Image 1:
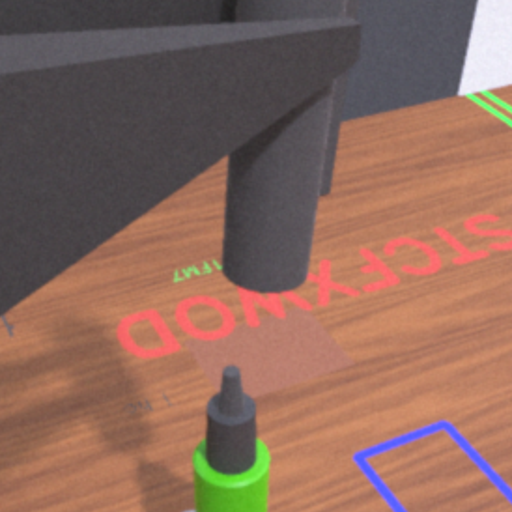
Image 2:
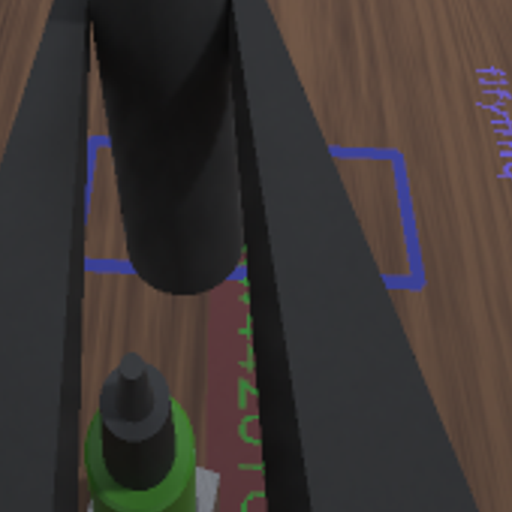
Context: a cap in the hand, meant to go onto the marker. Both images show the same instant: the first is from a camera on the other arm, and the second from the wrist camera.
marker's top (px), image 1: [231, 371]
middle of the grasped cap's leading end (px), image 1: [264, 271]
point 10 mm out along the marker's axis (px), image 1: [231, 326]
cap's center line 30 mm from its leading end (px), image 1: [285, 58]
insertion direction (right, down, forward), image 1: [-0.02, 0.67, 0.75]
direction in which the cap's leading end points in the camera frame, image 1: [-0.08, 0.74, 0.67]
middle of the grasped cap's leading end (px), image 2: [185, 240]
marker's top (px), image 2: [131, 365]
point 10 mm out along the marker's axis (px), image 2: [127, 324]
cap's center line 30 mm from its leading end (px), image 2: [162, 35]
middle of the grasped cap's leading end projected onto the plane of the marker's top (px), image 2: [188, 351]
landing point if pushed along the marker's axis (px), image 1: [259, 392]
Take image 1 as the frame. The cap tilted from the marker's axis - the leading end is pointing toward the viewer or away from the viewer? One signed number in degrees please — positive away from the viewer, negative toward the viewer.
-6
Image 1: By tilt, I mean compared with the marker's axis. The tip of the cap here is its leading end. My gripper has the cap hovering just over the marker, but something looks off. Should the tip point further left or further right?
Further right.
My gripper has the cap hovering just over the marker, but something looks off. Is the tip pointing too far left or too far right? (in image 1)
Too far left.
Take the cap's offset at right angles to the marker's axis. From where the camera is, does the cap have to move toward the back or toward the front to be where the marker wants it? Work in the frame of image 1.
back
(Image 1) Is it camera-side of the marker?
Yes.
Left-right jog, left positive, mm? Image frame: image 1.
5.0 mm
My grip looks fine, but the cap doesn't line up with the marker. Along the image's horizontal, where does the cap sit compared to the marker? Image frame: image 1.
To the right of it.
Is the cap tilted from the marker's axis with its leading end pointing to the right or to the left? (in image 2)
right
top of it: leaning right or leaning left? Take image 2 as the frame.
left
